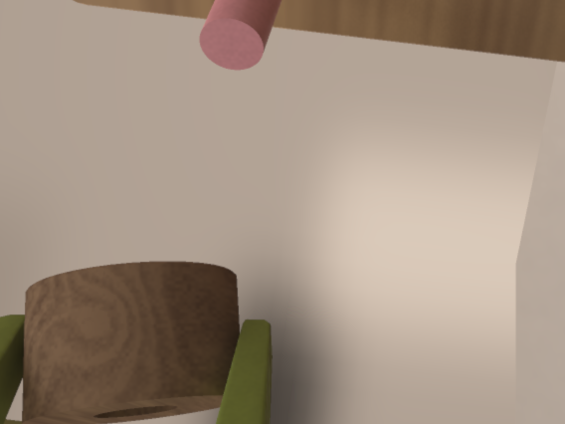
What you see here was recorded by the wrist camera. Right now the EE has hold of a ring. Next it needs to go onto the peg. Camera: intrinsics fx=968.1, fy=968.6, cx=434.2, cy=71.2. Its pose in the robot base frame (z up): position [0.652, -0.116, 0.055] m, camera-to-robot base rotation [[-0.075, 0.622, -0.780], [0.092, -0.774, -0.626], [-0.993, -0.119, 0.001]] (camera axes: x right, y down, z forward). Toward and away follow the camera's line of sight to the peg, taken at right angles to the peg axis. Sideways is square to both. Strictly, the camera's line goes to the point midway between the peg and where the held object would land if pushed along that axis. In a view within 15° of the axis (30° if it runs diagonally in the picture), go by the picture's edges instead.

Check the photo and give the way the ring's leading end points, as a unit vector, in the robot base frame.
[-0.85, 0.46, 0.24]
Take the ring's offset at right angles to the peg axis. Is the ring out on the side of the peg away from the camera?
Yes
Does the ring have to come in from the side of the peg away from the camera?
Yes
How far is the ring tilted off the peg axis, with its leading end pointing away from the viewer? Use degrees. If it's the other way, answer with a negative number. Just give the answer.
-23
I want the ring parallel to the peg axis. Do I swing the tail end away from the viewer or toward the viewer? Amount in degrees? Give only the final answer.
23 deg toward
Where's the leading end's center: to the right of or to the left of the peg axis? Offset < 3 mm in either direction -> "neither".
neither
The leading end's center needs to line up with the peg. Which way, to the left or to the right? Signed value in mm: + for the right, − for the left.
0.2
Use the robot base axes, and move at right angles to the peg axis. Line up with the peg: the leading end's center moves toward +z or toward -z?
-z
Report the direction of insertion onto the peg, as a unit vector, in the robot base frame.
[-1.00, 0.00, 0.00]
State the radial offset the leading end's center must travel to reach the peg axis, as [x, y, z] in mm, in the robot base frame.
[0.0, 22.5, -7.9]
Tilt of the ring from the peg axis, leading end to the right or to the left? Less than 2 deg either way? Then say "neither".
Left
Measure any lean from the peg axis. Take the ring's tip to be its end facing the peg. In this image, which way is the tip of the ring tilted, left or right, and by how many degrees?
Left, 22 degrees
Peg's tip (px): (231, 44)
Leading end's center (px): (134, 284)
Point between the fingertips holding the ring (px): (139, 331)
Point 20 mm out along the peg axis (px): (195, 134)
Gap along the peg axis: 28.6 mm
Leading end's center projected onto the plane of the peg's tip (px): (189, 147)
